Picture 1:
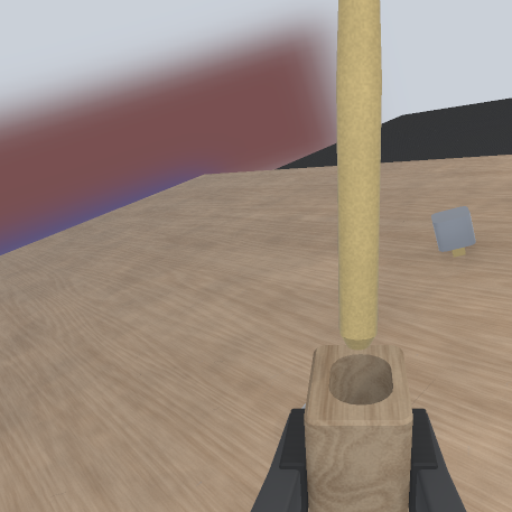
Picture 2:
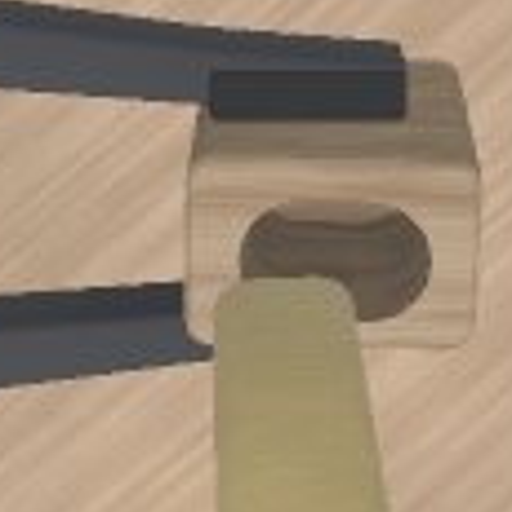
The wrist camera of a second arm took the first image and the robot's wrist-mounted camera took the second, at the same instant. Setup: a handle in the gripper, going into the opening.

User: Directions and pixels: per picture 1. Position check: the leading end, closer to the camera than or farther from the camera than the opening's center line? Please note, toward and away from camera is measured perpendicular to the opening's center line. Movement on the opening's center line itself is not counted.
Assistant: Closer
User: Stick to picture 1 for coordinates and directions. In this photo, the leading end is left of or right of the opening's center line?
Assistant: Left
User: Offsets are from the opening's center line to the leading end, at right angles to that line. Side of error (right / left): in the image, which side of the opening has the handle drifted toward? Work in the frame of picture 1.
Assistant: Left
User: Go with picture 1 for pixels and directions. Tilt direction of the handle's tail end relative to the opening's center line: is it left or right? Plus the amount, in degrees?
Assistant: 0°
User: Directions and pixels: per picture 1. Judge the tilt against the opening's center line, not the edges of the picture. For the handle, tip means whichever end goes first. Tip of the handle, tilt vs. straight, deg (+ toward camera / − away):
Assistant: 3°
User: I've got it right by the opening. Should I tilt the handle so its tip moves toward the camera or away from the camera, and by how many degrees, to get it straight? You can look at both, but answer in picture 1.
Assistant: Tip away from the camera, 3°
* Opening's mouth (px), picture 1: (361, 377)
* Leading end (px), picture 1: (357, 340)
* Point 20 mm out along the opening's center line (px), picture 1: (361, 304)
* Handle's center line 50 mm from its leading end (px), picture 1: (358, 108)
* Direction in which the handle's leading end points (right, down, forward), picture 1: [0.00, 0.93, 0.36]
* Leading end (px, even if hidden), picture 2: (282, 298)
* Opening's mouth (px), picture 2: (335, 262)
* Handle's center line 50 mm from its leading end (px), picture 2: (302, 507)
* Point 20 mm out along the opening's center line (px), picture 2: (336, 327)
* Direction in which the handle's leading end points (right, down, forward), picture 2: [-0.04, -0.37, 0.93]
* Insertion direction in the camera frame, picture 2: [0.01, -0.36, 0.93]
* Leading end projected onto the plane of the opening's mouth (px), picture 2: (283, 254)
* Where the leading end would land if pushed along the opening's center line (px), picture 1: (357, 391)
